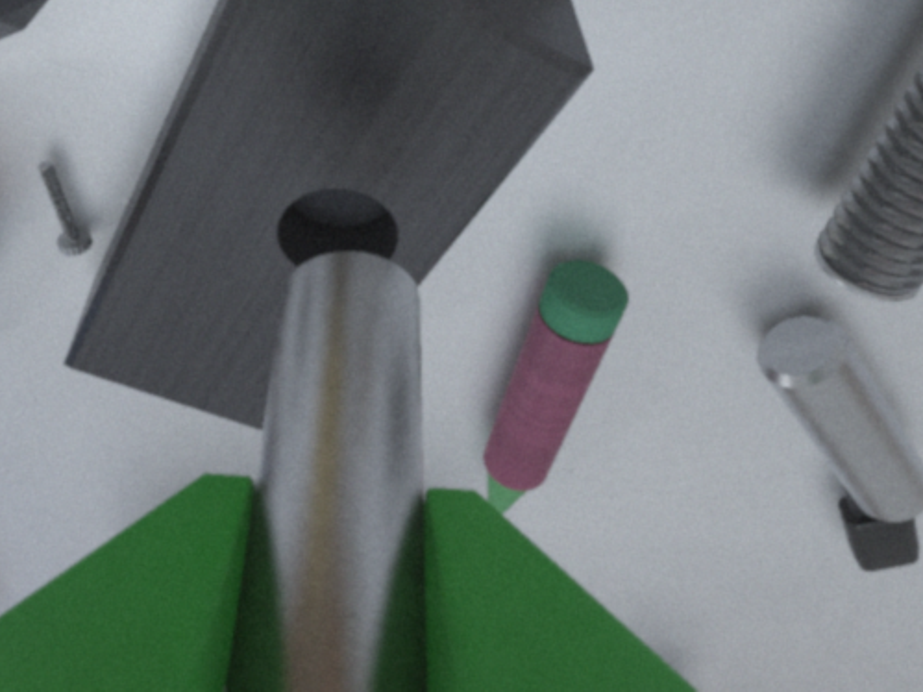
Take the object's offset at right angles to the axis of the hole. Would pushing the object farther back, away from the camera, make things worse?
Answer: No
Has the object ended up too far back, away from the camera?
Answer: No
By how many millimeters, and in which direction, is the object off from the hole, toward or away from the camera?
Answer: 14.0 mm toward the camera
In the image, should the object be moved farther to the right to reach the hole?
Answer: No
